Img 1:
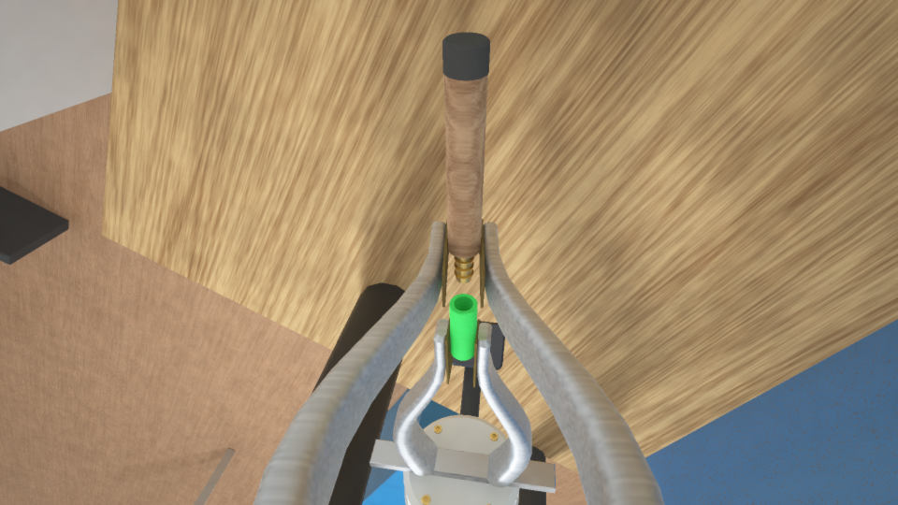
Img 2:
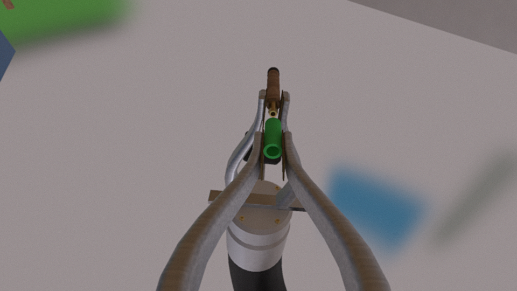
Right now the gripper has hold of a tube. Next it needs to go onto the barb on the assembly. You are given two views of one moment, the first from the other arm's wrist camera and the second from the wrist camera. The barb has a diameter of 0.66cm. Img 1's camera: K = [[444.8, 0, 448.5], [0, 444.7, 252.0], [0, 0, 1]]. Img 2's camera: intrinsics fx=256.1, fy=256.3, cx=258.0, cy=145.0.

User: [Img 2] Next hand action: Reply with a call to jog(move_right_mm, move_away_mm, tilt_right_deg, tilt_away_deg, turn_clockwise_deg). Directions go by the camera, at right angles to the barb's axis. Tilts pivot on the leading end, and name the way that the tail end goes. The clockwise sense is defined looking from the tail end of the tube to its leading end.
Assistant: jog(0.0, 0.0, 0, 0, 0)
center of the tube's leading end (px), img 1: (463, 303)
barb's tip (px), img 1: (463, 278)
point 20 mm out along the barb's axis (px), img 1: (463, 316)
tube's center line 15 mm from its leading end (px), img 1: (463, 329)
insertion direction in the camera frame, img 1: [-0.02, -0.74, -0.67]
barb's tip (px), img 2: (273, 114)
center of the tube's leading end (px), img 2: (273, 124)
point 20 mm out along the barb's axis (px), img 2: (272, 130)
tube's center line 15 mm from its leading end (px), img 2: (272, 137)
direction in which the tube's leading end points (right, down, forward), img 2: [0.05, -0.59, 0.81]
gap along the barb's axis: 13.1 mm
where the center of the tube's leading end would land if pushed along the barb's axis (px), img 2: (273, 114)
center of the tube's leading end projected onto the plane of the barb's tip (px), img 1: (463, 278)
